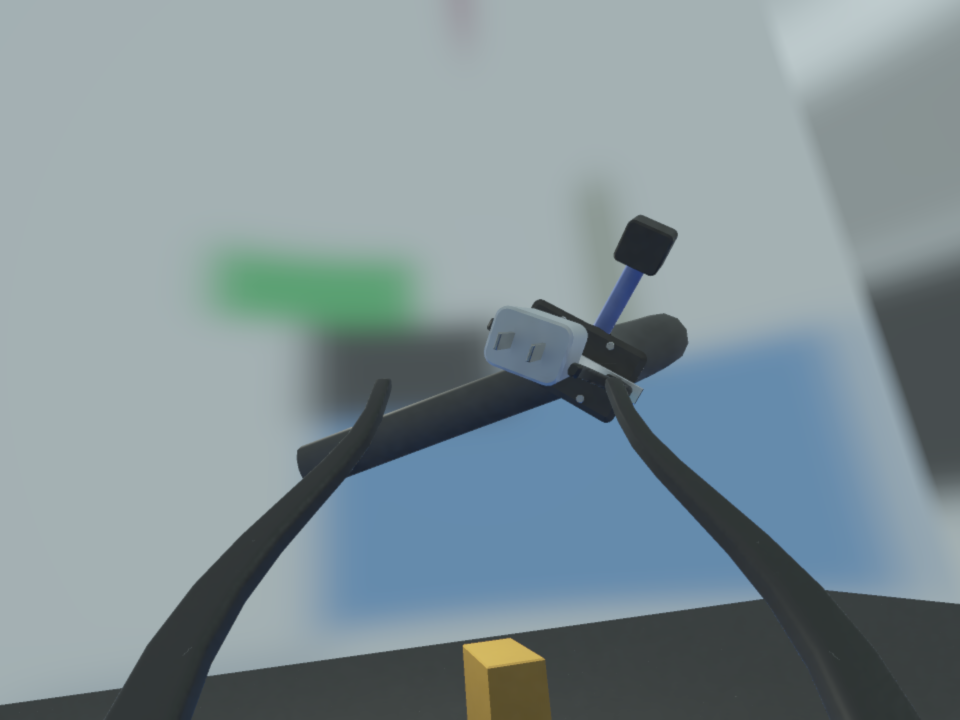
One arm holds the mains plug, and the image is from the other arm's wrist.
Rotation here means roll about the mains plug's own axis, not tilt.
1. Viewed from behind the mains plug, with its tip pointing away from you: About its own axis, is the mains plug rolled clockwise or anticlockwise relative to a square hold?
clockwise
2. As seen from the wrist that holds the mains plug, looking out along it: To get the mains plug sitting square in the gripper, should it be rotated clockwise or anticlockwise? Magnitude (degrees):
anticlockwise, 9°
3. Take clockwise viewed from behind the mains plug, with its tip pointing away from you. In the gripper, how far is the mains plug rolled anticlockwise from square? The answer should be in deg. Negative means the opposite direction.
-9
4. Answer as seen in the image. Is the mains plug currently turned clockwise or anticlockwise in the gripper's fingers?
anticlockwise
